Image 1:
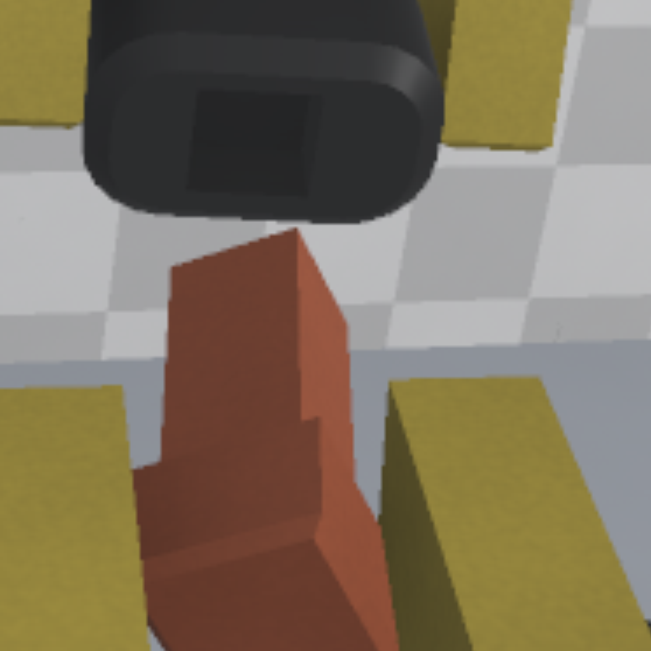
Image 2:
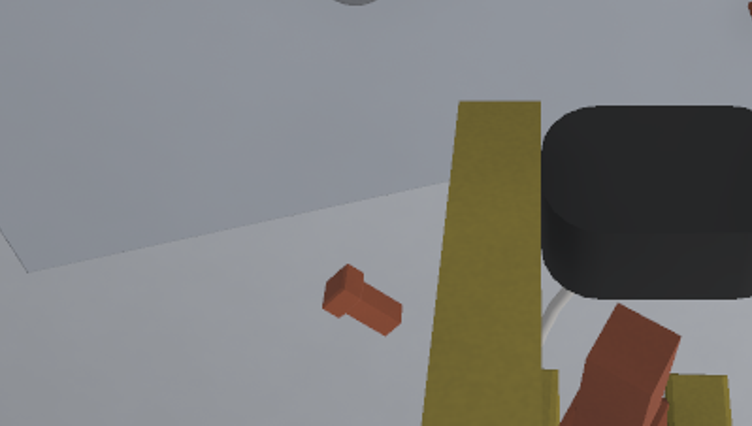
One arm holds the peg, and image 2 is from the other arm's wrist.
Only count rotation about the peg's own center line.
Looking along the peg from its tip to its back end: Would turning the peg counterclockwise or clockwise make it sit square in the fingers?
Counterclockwise

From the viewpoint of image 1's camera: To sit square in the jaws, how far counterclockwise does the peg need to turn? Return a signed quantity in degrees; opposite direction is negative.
-26

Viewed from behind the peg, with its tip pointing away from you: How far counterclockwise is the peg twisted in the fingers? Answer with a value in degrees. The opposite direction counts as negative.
26

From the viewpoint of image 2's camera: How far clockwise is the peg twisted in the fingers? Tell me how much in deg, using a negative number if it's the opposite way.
26
